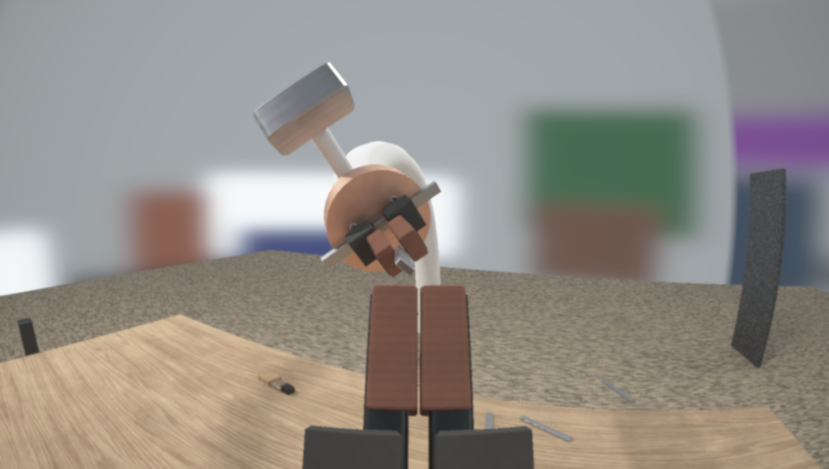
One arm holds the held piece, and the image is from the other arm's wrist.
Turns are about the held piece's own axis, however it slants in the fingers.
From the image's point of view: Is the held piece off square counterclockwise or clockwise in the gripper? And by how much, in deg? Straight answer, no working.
counterclockwise, 16°
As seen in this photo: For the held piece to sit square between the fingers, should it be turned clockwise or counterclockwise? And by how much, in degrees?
clockwise, 16°
